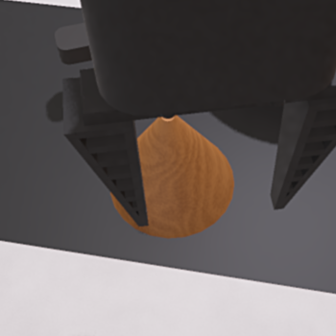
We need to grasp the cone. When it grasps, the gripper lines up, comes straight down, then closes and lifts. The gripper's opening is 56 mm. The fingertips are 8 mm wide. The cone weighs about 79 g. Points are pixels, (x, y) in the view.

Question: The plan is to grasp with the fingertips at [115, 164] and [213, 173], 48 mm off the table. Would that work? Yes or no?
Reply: No
